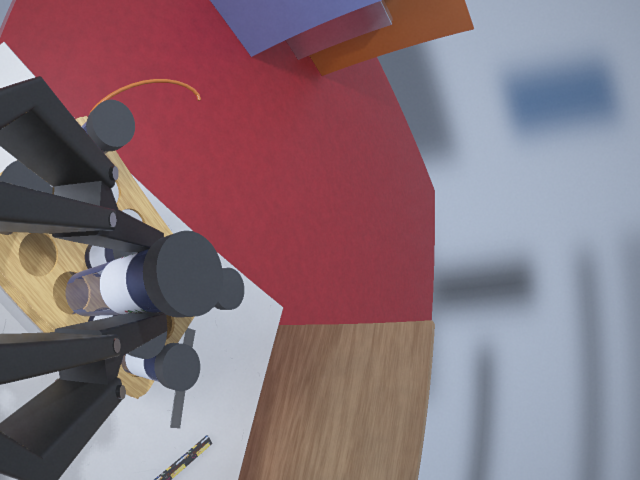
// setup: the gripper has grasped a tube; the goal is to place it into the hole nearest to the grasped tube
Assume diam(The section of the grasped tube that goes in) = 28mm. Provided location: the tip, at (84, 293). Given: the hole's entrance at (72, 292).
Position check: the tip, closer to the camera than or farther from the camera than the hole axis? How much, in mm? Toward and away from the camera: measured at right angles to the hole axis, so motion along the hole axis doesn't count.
Closer, 6 mm

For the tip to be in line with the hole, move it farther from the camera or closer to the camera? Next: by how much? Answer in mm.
Farther, 6 mm

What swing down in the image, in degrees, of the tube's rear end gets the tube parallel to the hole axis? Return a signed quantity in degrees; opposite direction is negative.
3

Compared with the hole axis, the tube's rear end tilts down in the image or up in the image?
Up

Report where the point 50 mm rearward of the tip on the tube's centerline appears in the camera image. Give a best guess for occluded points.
(118, 287)

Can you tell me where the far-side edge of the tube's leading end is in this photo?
(101, 293)

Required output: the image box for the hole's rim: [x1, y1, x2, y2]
[52, 271, 90, 314]

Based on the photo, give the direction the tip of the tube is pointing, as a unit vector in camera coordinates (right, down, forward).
[-0.85, 0.18, 0.49]

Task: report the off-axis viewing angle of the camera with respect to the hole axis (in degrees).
20°

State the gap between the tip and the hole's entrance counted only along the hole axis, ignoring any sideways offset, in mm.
43 mm

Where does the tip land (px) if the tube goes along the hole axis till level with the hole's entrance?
(64, 294)

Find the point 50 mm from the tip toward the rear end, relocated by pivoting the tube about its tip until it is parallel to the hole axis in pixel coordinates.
(119, 292)
